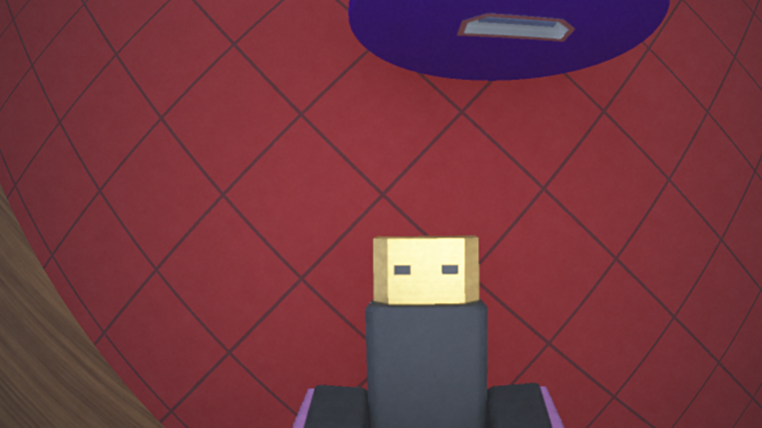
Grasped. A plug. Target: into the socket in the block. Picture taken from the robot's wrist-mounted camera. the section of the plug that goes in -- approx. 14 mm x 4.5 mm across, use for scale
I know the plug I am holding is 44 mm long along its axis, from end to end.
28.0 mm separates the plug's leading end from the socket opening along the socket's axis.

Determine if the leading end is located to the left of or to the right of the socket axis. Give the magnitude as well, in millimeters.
Left, 13.7 mm
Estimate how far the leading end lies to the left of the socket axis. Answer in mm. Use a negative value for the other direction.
13.7
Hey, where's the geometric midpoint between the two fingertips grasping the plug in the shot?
x=427, y=426
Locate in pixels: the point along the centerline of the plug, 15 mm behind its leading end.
x=426, y=344
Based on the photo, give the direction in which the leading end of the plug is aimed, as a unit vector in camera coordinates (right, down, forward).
[-0.01, -0.98, 0.21]
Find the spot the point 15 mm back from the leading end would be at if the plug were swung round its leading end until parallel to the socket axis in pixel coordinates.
x=426, y=344
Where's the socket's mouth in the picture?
x=518, y=27
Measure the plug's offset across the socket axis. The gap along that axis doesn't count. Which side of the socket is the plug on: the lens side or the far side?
the far side
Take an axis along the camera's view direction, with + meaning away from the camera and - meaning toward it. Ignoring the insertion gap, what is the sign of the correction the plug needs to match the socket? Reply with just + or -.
-
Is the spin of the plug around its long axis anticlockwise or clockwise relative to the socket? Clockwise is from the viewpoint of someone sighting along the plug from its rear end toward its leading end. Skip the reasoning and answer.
Anticlockwise
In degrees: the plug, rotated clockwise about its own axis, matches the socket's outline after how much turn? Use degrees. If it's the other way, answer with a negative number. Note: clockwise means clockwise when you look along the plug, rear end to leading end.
5
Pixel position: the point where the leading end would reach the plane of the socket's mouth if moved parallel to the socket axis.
x=423, y=41
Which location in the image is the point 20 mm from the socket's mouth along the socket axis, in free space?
x=529, y=171
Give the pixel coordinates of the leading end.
x=425, y=236
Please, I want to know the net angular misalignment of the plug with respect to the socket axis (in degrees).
0°
